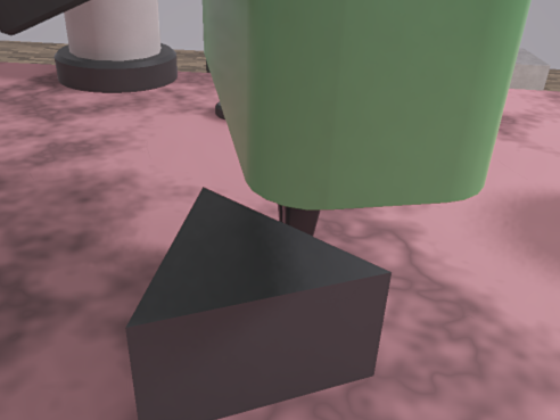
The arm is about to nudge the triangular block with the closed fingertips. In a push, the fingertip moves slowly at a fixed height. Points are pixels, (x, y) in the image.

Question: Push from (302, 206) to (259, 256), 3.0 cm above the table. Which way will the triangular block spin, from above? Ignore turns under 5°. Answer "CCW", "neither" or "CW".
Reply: neither
